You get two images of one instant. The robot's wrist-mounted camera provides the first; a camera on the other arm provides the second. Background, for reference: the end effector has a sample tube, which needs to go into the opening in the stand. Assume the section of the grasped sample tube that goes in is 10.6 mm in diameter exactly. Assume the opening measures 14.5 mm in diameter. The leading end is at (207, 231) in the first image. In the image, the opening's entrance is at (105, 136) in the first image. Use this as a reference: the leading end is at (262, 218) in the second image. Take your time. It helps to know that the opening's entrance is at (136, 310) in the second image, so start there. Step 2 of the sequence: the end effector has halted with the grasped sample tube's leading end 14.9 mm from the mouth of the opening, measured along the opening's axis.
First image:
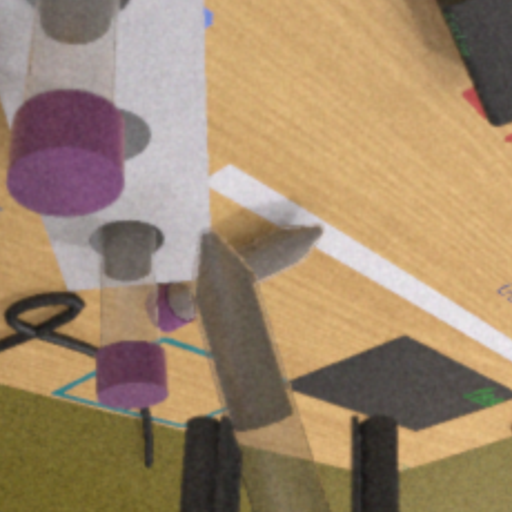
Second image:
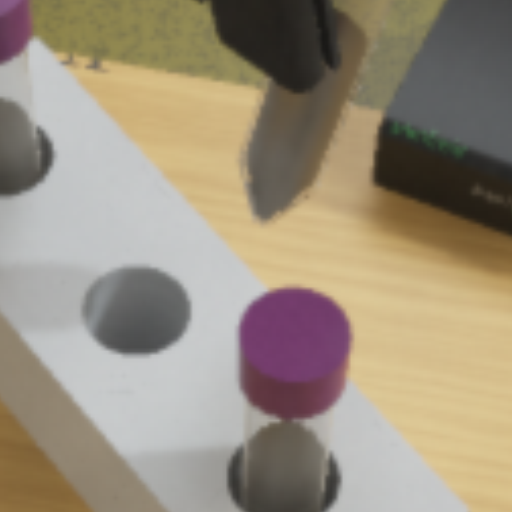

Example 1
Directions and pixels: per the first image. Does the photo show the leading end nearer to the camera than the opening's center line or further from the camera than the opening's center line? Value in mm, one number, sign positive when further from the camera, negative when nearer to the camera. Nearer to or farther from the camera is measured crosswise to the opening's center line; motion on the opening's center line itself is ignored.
5.9
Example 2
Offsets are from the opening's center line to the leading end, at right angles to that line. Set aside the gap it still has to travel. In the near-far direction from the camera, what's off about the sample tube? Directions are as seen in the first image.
It's too far from the camera.
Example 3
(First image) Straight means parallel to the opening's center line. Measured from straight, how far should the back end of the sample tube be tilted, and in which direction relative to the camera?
5°, toward the camera
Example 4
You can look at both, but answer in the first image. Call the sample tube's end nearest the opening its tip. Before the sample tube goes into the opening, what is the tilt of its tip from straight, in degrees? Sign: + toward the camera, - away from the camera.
+5°
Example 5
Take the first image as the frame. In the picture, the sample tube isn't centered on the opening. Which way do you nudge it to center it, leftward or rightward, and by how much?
Leftward, 15.6 mm
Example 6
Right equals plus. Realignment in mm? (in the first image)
-15.6 mm
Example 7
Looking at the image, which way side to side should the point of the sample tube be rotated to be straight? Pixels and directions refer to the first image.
Right
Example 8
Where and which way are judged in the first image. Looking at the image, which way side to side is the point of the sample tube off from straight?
Left
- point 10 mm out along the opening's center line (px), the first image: (104, 188)
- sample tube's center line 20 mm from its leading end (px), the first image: (241, 348)
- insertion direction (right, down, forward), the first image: [-0.15, -0.92, 0.37]
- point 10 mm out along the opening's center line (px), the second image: (134, 263)
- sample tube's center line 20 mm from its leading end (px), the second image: (302, 107)
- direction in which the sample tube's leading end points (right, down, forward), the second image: [-0.26, 0.45, 0.86]
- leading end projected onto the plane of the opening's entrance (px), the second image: (258, 289)
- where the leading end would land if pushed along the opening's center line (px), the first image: (202, 154)
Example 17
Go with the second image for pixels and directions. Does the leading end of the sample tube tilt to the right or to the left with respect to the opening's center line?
left
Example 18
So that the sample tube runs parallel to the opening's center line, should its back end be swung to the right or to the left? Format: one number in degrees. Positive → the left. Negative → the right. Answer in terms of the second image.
12
